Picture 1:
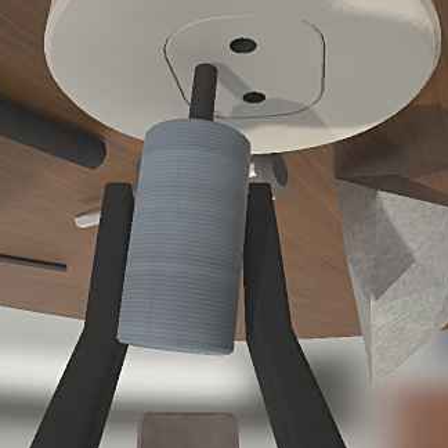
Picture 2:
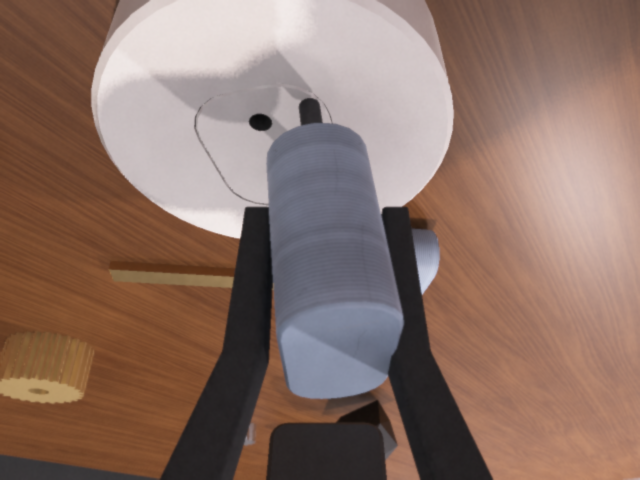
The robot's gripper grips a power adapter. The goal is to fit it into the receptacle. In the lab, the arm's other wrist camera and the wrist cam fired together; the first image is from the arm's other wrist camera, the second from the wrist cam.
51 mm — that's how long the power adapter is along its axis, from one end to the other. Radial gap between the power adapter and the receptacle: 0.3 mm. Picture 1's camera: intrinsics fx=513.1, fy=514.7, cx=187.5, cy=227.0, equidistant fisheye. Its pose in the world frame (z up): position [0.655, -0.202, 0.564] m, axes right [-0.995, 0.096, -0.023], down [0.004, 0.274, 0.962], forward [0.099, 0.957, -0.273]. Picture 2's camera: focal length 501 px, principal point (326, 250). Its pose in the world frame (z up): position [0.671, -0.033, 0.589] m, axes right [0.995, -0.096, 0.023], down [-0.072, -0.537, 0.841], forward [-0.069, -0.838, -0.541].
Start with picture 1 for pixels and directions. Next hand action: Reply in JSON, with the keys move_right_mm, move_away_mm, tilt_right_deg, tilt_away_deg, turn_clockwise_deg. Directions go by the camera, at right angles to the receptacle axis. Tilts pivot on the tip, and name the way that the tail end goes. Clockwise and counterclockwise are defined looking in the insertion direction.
{"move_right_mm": 8.8, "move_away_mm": -4.8, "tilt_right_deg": 5, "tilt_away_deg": -1, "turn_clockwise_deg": -13}
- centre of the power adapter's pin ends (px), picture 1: (205, 92)
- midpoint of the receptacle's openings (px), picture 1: (249, 73)
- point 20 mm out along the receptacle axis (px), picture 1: (251, 167)
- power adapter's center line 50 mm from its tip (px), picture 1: (176, 344)
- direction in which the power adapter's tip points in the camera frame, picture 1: [0.11, -0.96, 0.25]
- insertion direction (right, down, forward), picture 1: [0.02, -0.96, 0.27]
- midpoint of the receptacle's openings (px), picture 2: (274, 153)
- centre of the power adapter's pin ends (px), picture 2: (310, 139)
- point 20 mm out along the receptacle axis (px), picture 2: (270, 224)
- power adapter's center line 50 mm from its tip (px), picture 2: (338, 355)
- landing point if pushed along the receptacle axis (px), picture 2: (310, 134)
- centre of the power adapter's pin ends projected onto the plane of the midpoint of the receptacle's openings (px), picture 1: (205, 86)
